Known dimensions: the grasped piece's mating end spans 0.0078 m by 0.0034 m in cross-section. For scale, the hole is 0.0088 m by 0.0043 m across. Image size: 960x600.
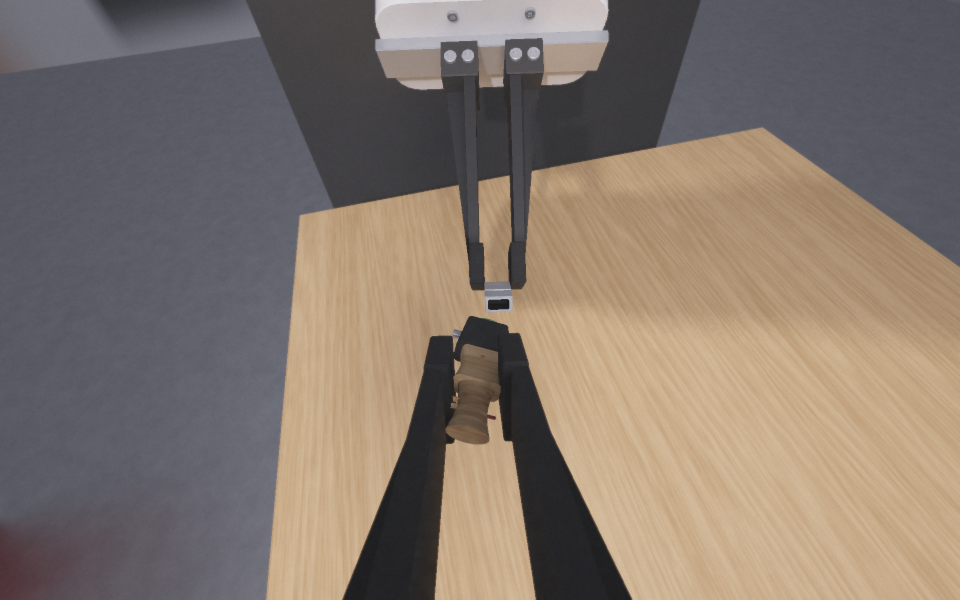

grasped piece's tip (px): (488, 320)
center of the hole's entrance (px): (498, 304)
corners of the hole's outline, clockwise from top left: (488, 299), (509, 299), (509, 309), (488, 309)
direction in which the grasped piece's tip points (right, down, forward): [0.09, -0.32, 0.94]
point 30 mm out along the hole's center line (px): (501, 332)
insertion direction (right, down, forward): [0.01, -0.32, 0.95]
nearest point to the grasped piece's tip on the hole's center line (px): (499, 314)
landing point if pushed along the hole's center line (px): (487, 310)
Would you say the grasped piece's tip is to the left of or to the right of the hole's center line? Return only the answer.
left
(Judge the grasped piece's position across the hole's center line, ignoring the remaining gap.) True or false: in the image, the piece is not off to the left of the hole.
False
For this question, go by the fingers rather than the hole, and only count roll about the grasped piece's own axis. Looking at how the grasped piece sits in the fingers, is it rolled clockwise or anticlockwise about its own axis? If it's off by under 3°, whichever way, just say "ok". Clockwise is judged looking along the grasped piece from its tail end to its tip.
clockwise
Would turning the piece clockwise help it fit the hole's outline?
No.
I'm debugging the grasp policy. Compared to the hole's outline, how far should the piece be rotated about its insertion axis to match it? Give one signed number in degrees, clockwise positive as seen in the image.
-16°
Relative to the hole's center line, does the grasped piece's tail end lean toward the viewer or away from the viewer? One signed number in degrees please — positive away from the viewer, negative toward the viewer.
0
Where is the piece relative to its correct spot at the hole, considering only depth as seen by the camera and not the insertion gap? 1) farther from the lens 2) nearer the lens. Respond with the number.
1
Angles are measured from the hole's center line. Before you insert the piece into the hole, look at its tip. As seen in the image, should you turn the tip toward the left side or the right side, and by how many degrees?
The left side, 4 degrees
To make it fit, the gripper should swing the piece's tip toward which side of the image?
Left
